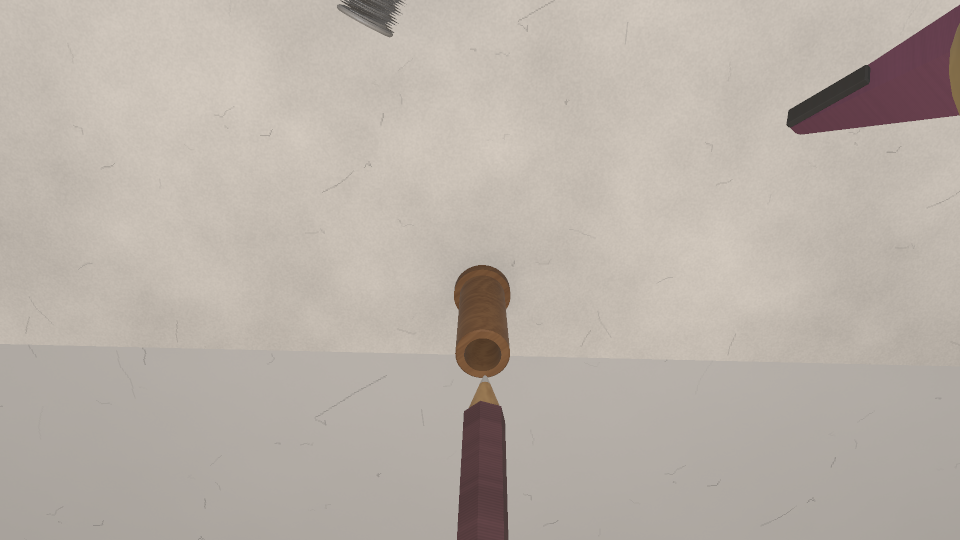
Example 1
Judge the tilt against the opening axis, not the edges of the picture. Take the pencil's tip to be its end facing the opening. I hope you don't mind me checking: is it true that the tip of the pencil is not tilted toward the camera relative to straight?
No
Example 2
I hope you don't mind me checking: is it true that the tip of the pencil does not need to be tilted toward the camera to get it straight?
Yes
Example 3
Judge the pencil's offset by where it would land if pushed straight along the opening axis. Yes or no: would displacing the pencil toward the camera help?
No
